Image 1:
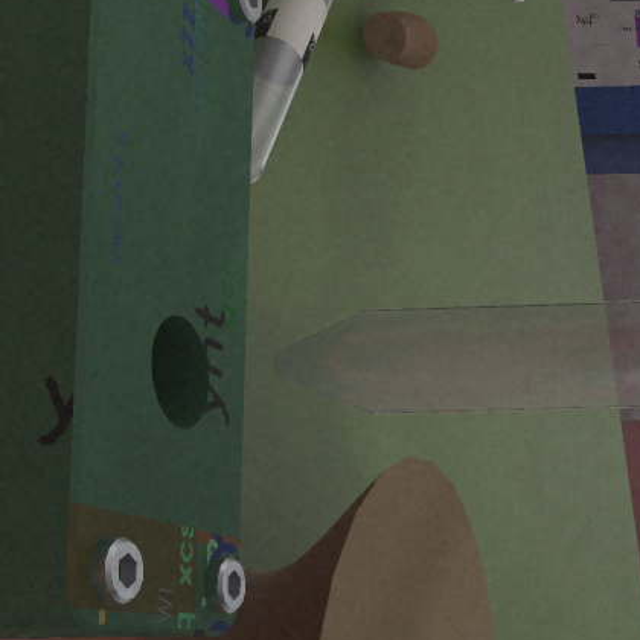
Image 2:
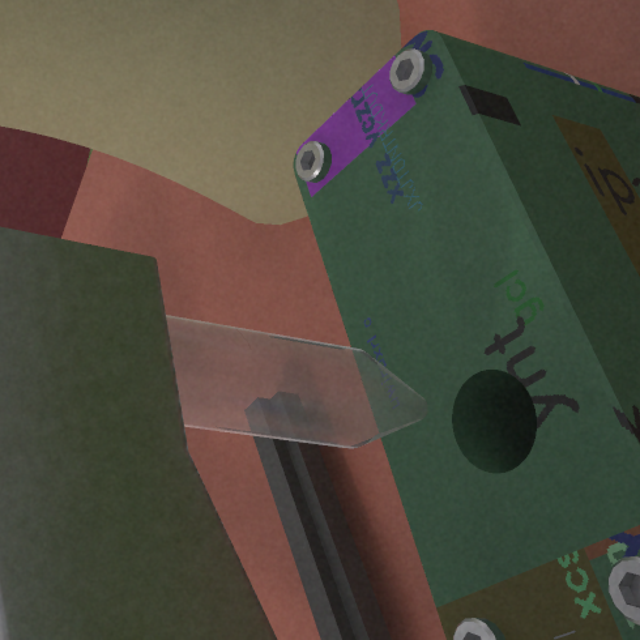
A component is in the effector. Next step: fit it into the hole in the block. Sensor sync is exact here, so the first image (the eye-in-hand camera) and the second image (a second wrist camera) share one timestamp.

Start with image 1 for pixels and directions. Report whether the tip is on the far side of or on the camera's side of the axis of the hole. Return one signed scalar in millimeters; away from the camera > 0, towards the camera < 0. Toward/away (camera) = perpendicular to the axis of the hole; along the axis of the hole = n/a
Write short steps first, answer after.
Image 1: tip at (279, 364), hole at (181, 372)
Image 2: tip at (418, 408), hole at (492, 420)
Let g be the gap along the axis, d the offset away from image 1's camera, and s the offset downward in image 1
s ≈ -0.6 mm
In image 1 it looks 9.2 mm out along the axis: 0.89 g + 0.45 d = 9.2
In image 2 it looks 7.5 mm out along the axis: 0.66 g - 0.53 d - 0.53 s = 7.5
Solving: g = 10.5 mm, d = -0.4 mm
=> -0.4

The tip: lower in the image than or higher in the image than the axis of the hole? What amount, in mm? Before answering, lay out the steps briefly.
Tip at (279, 364), hole at (181, 372)
Gap along the axis ≈ 10.6 mm
Pushed straight in, it lands at (178, 366)
Its miss has a component of 6.2 px up in the image
Scale that way ≈ 9.75 px/mm
Offset = 6.2 / 9.75 = 0.6 mm
=> higher, 0.6 mm
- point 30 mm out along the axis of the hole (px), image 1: (467, 367)
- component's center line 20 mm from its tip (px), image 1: (470, 359)
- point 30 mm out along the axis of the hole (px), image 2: (284, 389)
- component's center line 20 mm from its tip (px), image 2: (273, 385)
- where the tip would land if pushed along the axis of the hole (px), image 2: (487, 418)

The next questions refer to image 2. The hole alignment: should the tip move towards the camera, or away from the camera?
towards
